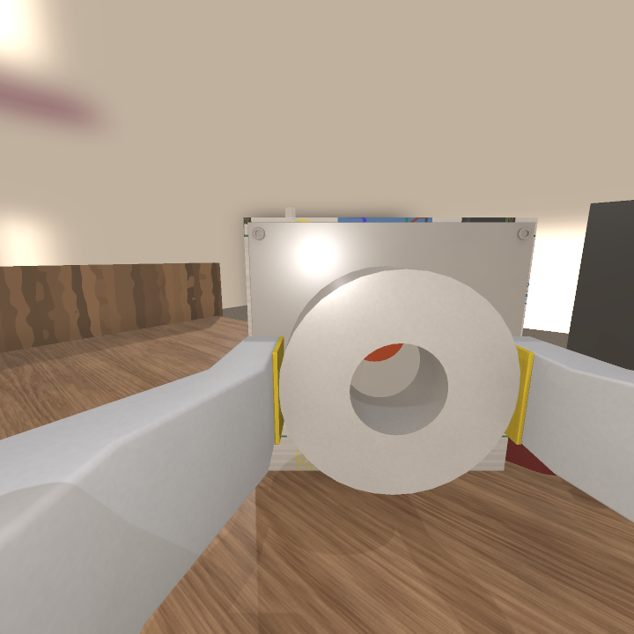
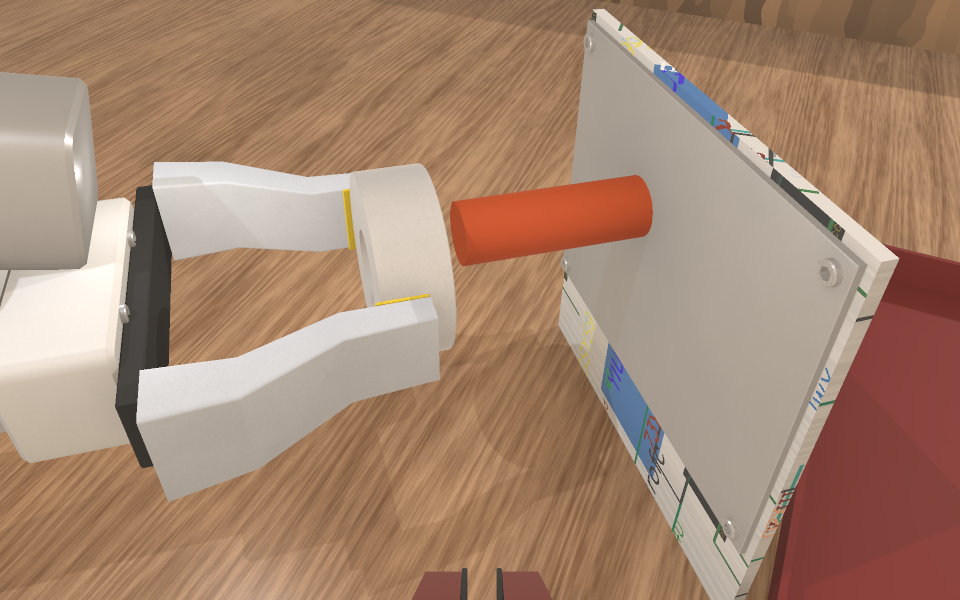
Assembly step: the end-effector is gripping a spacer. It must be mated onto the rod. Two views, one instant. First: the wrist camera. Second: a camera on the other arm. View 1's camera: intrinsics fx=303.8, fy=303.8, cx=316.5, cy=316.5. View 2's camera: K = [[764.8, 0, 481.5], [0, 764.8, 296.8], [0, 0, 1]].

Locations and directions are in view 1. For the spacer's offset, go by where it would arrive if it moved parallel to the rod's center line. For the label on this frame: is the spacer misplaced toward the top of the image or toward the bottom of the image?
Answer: Bottom
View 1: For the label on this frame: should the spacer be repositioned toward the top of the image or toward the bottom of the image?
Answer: Top
